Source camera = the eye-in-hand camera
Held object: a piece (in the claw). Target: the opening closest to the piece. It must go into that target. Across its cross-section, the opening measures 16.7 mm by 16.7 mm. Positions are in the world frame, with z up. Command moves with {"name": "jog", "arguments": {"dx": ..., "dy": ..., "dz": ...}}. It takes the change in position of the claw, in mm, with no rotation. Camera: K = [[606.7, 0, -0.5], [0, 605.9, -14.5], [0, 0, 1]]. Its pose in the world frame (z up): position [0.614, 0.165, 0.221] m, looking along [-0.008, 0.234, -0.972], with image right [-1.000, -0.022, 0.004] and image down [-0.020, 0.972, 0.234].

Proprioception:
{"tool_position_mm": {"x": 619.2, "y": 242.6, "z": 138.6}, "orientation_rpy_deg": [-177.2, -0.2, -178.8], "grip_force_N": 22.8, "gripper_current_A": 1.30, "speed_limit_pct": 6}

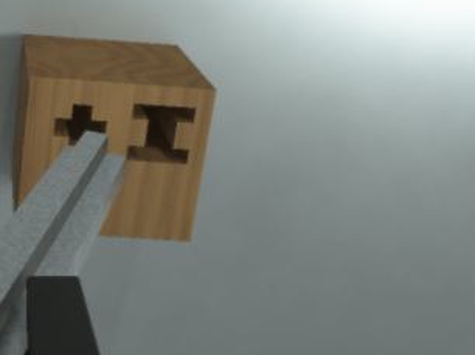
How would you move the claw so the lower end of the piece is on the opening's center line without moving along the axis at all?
{"name": "jog", "arguments": {"dx": -0.3, "dy": 6.2, "dz": 0.0}}
